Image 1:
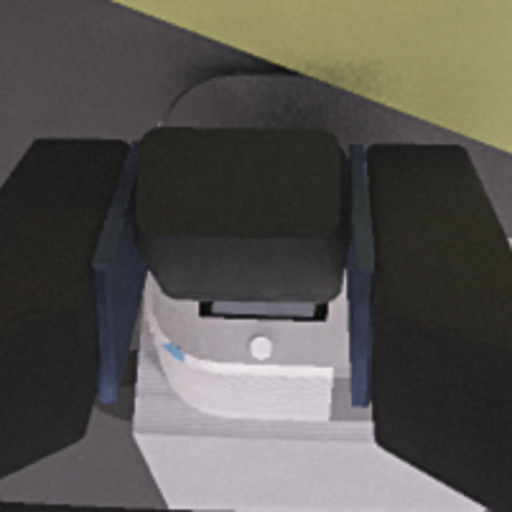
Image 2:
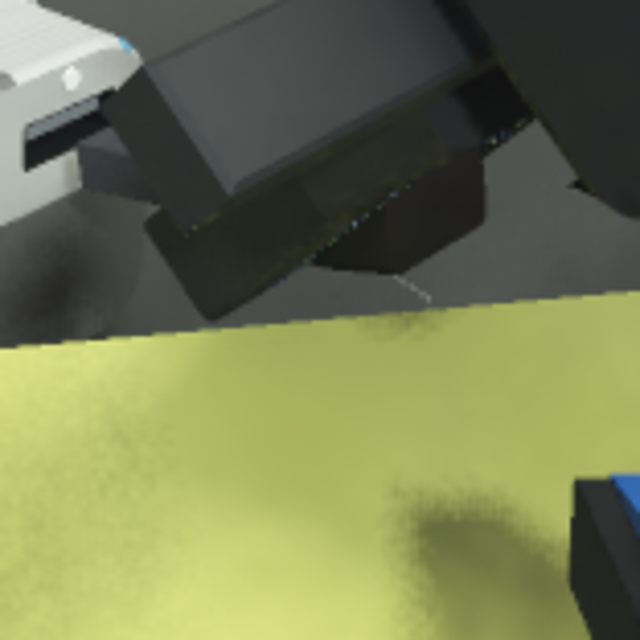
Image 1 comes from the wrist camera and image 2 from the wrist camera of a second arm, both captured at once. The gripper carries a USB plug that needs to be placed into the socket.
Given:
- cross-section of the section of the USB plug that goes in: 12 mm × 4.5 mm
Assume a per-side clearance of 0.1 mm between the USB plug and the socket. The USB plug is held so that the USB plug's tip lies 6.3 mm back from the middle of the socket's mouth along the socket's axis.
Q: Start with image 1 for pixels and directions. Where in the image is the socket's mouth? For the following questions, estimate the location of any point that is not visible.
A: (263, 296)
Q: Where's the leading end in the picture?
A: (256, 278)
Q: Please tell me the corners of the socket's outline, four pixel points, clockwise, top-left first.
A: (200, 270), (329, 275), (327, 322), (197, 317)
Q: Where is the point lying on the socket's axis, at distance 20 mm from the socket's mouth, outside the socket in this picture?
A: (258, 215)
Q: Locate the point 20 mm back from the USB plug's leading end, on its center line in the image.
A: (248, 232)
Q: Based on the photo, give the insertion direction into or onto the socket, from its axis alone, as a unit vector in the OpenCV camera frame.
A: [0.00, 0.48, 0.88]
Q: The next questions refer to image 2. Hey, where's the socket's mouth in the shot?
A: (69, 129)
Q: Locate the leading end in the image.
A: (122, 143)
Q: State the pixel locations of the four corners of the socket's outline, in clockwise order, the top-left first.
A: (22, 127), (114, 85), (114, 130), (23, 173)
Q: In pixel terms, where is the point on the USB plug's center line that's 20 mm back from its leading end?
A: (289, 178)
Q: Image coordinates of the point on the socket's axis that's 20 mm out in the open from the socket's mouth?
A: (232, 198)
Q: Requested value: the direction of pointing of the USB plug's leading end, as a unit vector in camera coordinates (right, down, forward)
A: [-0.71, -0.15, 0.69]
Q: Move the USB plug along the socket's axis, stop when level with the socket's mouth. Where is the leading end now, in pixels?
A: (72, 122)
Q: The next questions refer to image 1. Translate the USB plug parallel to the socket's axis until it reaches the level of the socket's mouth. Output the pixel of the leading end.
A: (258, 301)
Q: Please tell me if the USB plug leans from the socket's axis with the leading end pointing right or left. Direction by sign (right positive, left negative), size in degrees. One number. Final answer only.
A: +1
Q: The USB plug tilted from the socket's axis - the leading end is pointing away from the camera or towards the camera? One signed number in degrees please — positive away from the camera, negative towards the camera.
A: +10
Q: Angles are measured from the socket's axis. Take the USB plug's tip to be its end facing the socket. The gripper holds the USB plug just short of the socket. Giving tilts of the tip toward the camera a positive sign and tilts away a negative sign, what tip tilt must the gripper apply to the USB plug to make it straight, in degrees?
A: +10°
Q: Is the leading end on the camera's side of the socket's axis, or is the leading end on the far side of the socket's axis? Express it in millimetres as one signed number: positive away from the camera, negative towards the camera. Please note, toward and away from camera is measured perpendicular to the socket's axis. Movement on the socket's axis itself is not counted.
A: -0.5
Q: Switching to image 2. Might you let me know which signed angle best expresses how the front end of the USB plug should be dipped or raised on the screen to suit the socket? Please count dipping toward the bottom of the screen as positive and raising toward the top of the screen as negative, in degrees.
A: -8°
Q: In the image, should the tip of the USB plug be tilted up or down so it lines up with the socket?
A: up
